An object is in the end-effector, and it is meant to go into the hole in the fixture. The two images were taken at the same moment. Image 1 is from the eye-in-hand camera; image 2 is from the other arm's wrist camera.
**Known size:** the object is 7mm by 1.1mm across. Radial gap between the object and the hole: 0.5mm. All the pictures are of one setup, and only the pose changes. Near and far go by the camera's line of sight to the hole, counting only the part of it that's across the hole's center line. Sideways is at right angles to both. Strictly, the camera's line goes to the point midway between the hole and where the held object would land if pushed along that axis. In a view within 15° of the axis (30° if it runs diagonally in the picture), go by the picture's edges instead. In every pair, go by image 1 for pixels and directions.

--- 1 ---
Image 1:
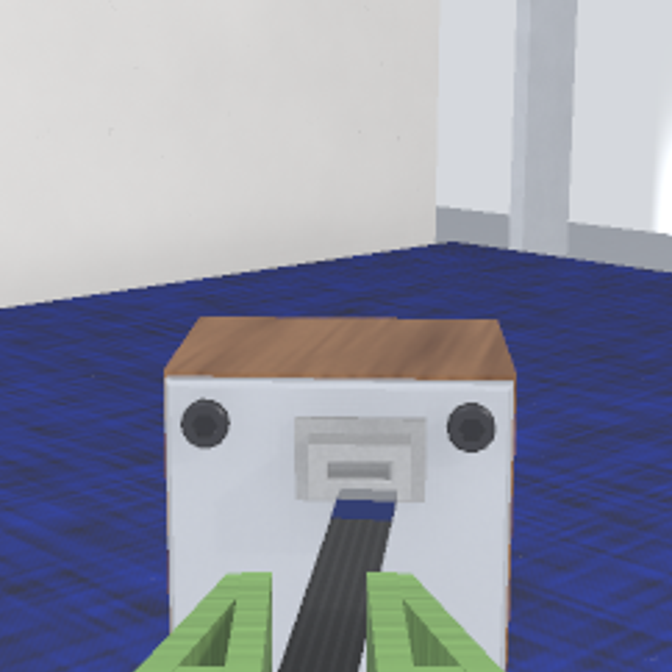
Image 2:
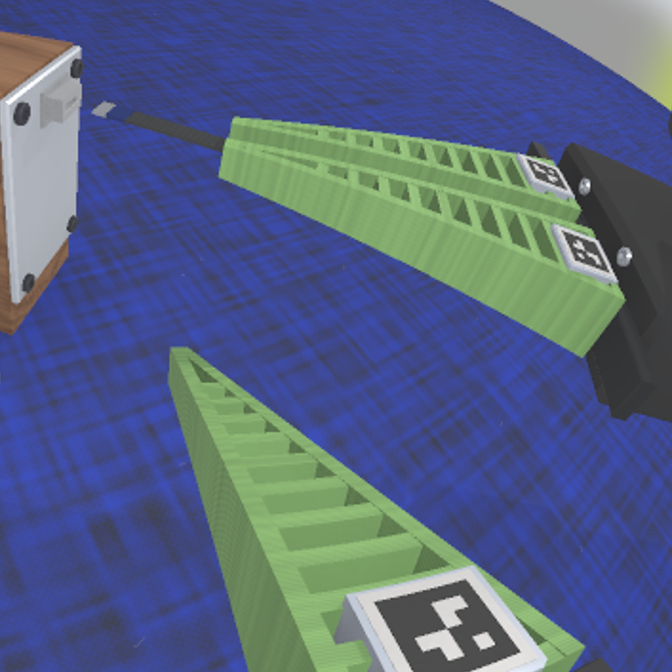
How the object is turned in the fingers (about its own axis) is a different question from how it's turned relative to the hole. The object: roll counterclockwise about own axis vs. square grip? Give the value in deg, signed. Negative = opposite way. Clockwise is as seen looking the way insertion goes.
0.1

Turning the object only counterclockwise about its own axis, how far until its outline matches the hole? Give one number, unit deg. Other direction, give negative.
-0.1

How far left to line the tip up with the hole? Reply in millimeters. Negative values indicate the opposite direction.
1

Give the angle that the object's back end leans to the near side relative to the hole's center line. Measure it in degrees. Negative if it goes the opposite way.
-1.1
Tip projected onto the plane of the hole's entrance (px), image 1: x=370, y=474

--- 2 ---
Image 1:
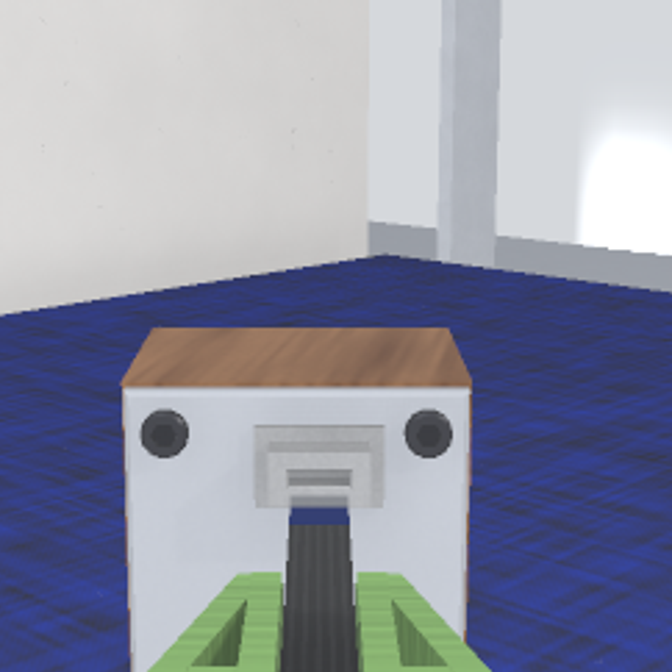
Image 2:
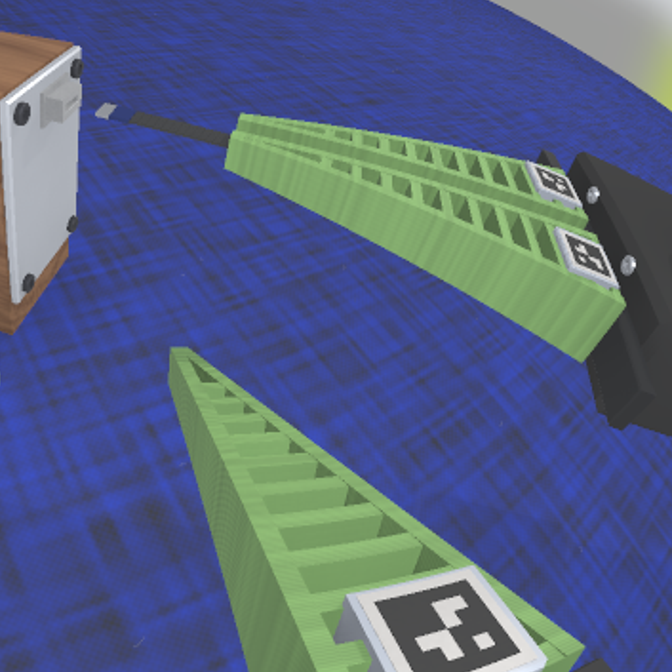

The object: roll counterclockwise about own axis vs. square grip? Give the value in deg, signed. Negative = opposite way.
0.0

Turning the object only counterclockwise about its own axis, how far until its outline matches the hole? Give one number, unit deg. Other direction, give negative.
0.0

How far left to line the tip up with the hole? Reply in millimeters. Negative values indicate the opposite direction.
0

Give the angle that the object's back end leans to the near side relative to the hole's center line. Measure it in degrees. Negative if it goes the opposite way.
0.0
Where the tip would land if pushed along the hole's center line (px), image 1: x=319, y=479

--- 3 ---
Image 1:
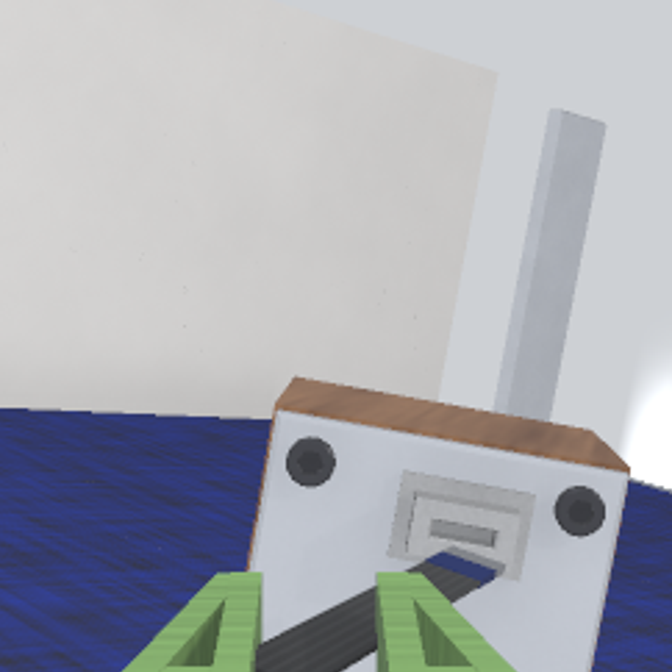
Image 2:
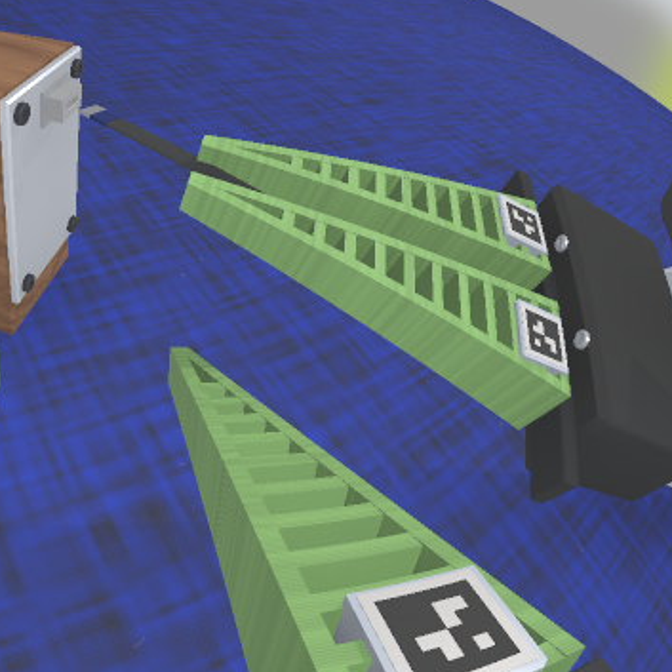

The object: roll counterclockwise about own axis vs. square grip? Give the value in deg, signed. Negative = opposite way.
-15.0

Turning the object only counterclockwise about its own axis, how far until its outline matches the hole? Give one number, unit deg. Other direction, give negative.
4.5

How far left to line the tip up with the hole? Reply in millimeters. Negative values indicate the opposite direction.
2

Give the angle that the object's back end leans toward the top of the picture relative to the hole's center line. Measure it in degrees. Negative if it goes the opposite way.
2.2
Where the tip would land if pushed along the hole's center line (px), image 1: x=476, y=551

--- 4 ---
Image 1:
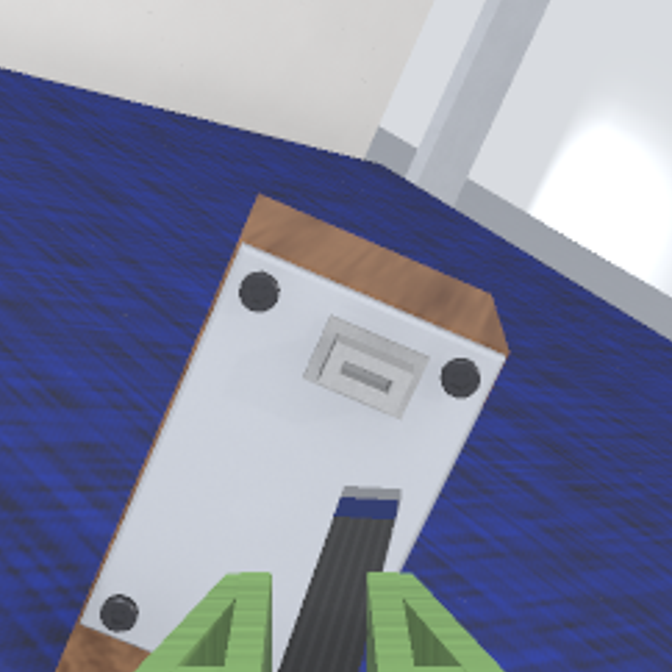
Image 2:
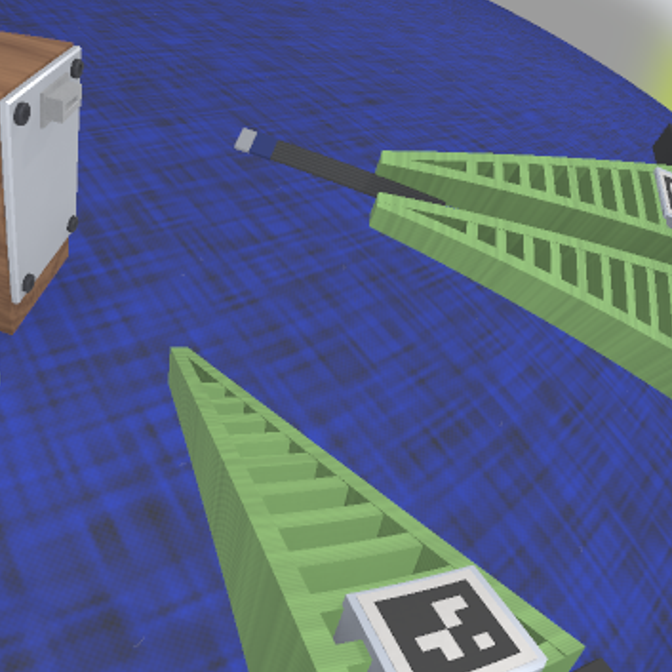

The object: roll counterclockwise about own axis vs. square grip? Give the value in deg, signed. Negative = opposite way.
-0.8

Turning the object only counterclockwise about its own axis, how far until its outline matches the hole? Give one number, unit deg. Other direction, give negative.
-22.9

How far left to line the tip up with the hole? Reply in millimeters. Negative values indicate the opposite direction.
1

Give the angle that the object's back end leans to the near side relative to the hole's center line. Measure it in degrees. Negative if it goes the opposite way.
2.9
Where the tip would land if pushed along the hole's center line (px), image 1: x=372, y=370

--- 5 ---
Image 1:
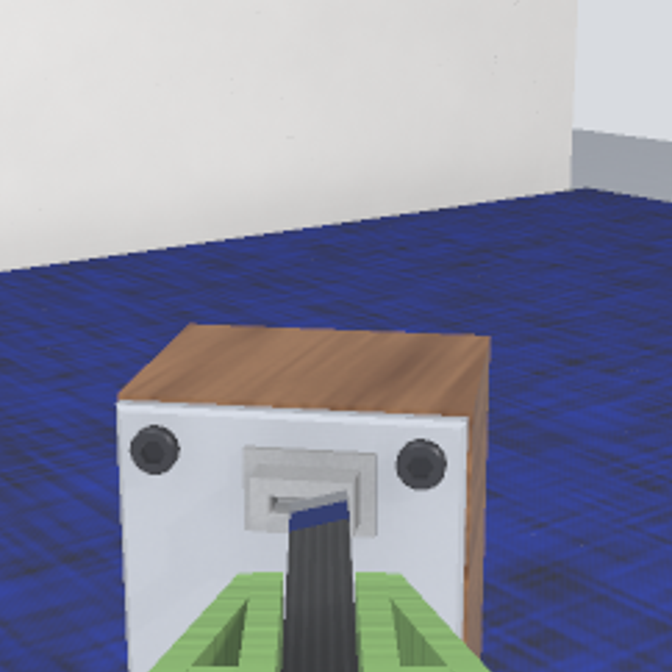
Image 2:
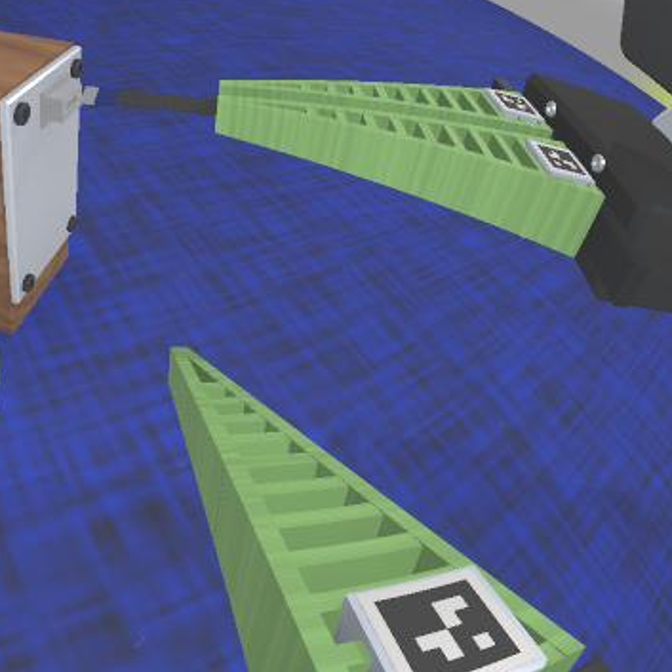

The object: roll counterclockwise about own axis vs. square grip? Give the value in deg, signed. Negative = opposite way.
13.3

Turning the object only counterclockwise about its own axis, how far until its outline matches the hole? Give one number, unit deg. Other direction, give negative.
-13.3

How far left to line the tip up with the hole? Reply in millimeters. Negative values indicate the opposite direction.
2

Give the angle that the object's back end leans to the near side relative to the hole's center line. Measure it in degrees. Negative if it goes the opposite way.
7.5
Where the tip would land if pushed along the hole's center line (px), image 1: x=322, y=493

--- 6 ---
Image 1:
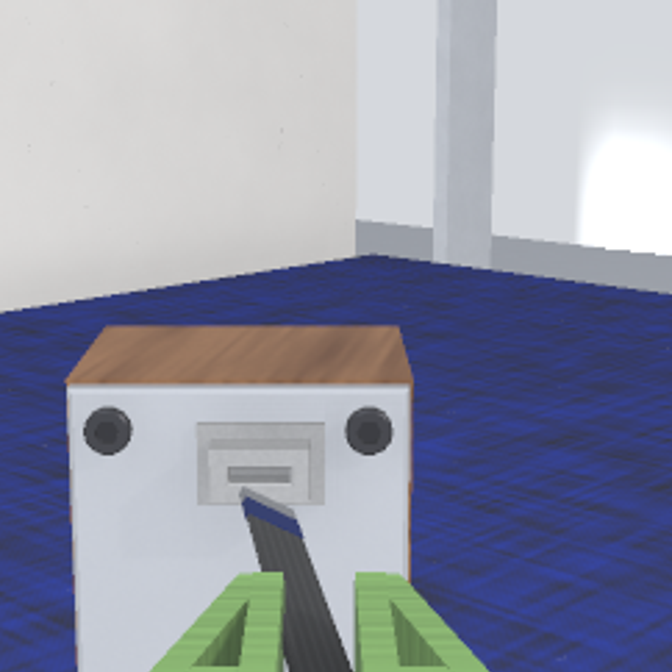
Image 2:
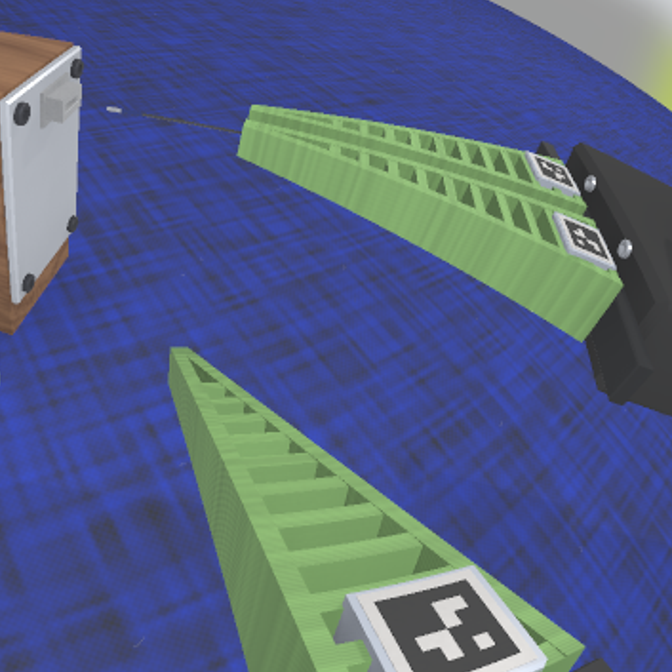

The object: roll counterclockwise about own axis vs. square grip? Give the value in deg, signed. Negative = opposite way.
-28.2

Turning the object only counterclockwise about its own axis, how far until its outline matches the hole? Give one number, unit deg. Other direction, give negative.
28.2

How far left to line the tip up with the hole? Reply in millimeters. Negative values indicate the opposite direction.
1

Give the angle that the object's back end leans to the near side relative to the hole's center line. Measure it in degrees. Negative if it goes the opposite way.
1.1
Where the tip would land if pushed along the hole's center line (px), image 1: x=269, y=475
